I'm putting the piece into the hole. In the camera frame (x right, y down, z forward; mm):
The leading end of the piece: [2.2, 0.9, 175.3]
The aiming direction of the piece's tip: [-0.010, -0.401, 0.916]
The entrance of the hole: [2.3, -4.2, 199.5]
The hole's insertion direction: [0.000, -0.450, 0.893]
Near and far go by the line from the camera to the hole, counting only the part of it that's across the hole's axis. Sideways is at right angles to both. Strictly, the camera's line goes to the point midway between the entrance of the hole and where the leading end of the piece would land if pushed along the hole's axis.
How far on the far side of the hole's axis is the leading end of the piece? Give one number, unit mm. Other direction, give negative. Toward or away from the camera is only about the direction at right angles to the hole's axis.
-6
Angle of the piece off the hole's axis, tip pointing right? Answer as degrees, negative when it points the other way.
-1
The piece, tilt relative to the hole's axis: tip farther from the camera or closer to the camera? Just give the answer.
Farther
